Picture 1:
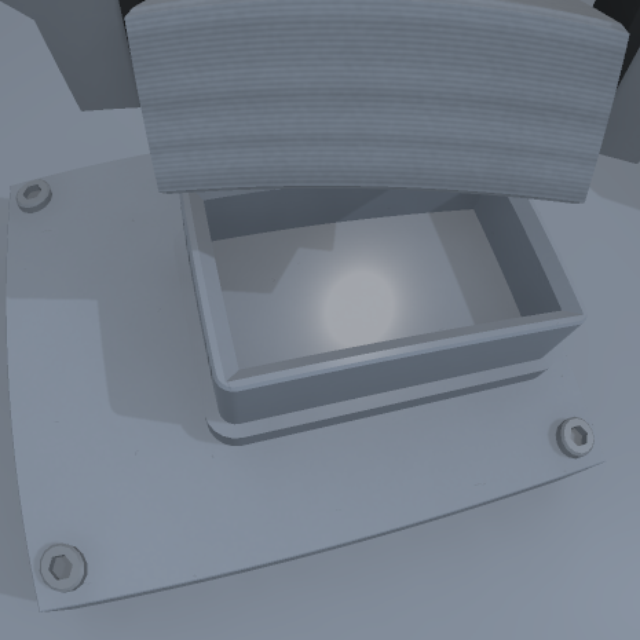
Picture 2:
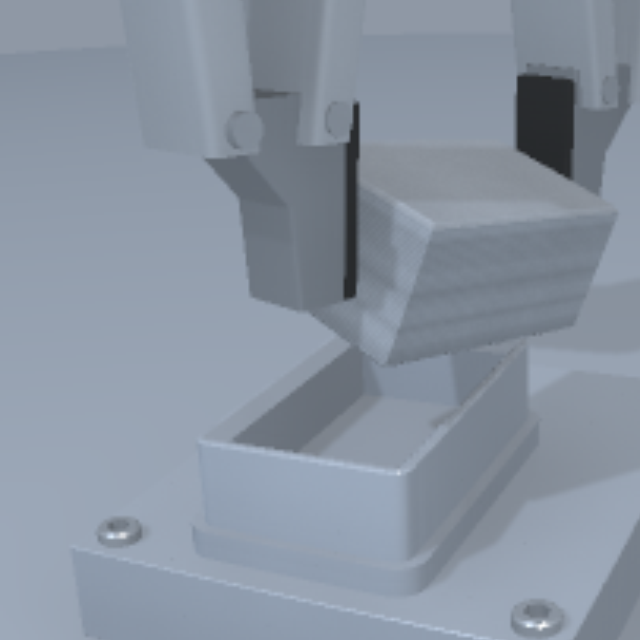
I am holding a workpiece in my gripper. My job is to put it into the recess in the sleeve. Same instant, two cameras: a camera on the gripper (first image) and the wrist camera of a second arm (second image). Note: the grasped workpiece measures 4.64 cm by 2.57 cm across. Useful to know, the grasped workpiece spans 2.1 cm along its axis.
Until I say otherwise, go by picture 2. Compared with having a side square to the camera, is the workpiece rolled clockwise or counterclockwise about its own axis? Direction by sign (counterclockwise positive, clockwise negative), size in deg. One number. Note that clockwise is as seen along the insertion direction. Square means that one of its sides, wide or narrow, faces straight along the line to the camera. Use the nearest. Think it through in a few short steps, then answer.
Across its bottom, its midline runs from [368, 267] to [483, 346]
Square to the camera, that would run from [348, 277] to [499, 333]
So it's rolled about 34° clockwise
Answer: -34
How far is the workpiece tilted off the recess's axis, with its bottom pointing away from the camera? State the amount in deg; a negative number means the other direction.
6
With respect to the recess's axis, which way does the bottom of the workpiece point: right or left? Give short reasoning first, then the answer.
Bottom at [424, 305]
20 mm back along its center line: [466, 182]
If it were straight, that would be at [417, 173]
The difference has a component of 48.4 px right
At about 6.89 px/mm, that's 48.4 / 6.89 = 7.0 mm
Its tail end leans asin(7.0 / 20) = 20° that way, so its bottom points left
Answer: left
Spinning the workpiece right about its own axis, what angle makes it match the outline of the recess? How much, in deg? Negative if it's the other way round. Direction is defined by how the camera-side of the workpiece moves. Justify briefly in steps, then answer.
Across its bottom, its midline runs from [368, 267] to [483, 346]
Matched to the recess, that would run from [354, 271] to [495, 340]
So it's rolled about 19° left
Answer: 19
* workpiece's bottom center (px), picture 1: [372, 142]
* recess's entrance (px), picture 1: [392, 242]
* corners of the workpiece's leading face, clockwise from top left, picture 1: [213, 112], [524, 120], [575, 203], [167, 194]
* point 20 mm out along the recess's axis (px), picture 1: [435, 139]
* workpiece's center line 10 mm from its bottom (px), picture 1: [374, 67]
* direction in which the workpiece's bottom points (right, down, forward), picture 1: [0.00, 0.61, 0.79]
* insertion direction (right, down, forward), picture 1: [-0.17, 0.31, 0.94]
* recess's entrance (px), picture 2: [374, 385]
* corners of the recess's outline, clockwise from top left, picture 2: [220, 434], [360, 327], [506, 342], [392, 460]
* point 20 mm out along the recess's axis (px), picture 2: [367, 258]
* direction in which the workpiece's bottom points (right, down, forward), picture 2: [-0.20, 0.84, 0.50]
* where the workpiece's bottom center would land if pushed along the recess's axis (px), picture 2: [427, 382]
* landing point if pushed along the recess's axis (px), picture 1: [353, 203]
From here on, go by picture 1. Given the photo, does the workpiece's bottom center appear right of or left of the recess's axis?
left
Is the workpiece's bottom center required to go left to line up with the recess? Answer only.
no
